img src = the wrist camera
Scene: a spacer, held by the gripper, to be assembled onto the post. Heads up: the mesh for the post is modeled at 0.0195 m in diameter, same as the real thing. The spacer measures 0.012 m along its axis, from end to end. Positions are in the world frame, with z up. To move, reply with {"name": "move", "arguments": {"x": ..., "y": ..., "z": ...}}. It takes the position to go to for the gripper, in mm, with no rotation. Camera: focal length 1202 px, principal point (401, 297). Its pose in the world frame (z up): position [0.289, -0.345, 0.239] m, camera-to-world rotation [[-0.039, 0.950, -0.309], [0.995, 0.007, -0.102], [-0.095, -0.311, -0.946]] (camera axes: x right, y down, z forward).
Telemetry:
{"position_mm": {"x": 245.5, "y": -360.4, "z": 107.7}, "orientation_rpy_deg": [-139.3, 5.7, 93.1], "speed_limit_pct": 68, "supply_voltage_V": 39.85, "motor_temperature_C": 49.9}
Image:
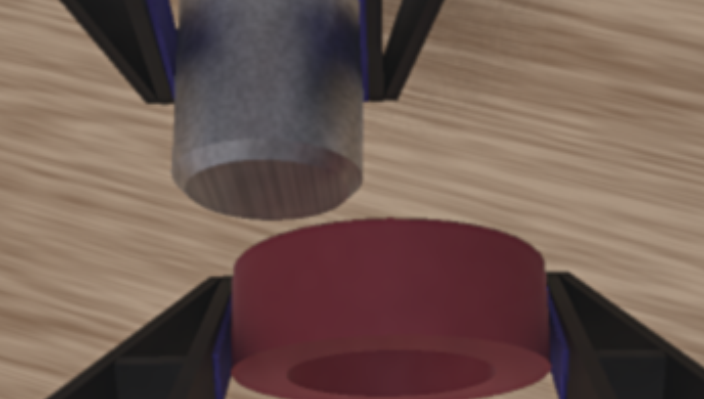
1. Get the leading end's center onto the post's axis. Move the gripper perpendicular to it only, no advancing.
{"name": "move", "arguments": {"x": 246.3, "y": -371.5, "z": 119.6}}
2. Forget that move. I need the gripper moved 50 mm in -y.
{"name": "move", "arguments": {"x": 245.5, "y": -410.4, "z": 107.7}}
